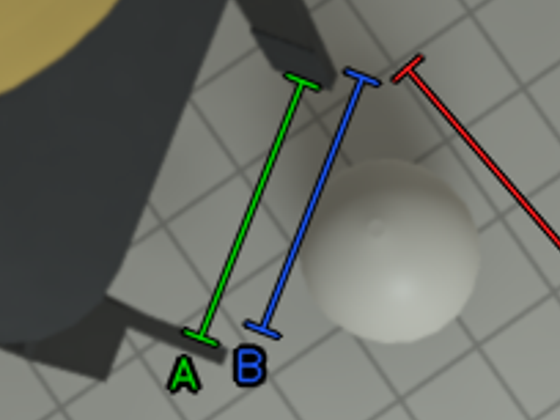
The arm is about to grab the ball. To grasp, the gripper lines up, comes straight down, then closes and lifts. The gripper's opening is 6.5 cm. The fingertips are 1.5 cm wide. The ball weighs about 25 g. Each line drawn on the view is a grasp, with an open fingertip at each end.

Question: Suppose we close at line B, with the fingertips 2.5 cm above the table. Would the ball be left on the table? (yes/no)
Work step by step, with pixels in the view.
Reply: Open fingertips: [262, 330] and [362, 77]
Way in: clear.
The fingers overlap it by 1.3 cm from their tips.
They meet a corner or a slope.
That's too steep for friction to hold.
Answer: yes
